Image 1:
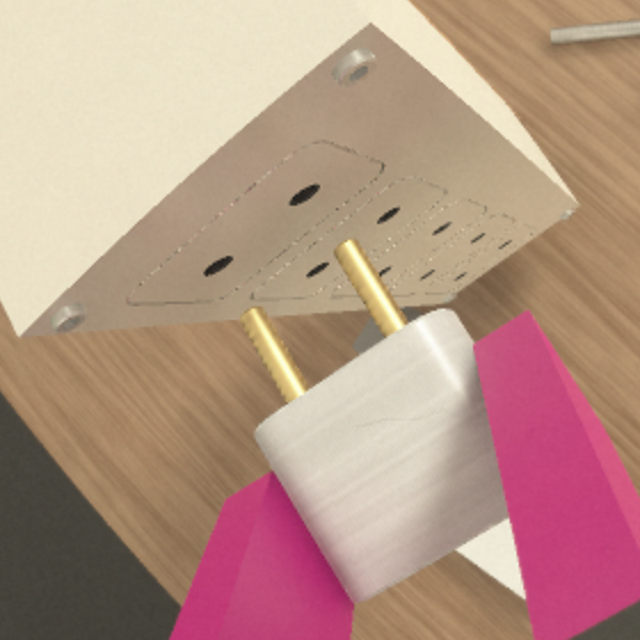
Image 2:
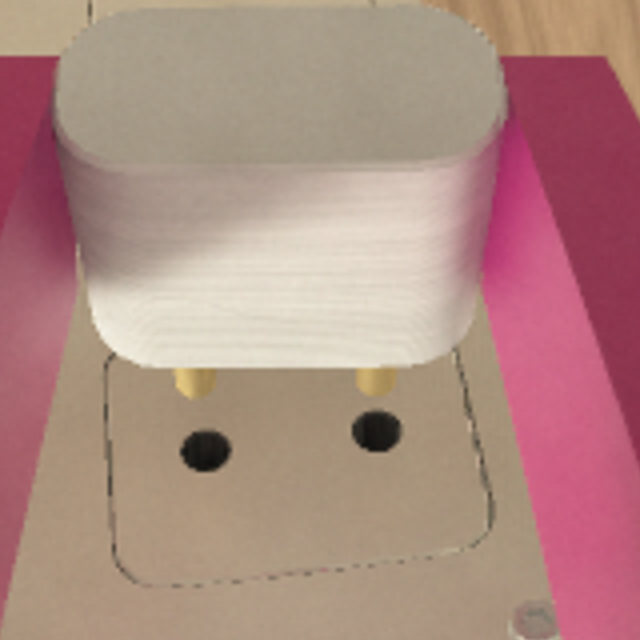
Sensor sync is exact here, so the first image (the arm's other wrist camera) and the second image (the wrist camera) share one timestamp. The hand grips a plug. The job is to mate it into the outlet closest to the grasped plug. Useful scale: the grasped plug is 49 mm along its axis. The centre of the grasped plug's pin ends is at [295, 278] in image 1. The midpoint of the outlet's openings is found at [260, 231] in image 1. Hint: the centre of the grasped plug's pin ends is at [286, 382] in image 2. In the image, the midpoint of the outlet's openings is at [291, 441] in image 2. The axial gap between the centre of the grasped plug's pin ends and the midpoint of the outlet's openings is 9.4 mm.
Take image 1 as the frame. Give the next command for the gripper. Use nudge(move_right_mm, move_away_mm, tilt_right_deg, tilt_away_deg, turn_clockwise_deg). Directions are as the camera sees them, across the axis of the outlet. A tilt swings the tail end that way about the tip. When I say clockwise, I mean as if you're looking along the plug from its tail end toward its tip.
nudge(-0.8, -1.7, 1, 3, -7)
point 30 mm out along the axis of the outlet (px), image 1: [359, 389]
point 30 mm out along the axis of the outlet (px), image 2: [284, 281]
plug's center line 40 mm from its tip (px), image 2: [279, 147]
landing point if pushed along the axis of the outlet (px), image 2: [288, 427]
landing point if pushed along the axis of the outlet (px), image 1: [266, 231]
